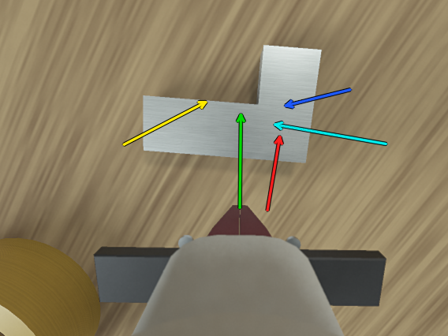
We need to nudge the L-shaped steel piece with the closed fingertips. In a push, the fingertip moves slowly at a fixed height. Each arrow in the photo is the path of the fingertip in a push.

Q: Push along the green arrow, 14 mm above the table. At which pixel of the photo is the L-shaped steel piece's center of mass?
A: (241, 117)

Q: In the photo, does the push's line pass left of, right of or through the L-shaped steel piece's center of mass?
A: Through it

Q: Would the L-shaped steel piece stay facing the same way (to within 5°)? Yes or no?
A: Yes
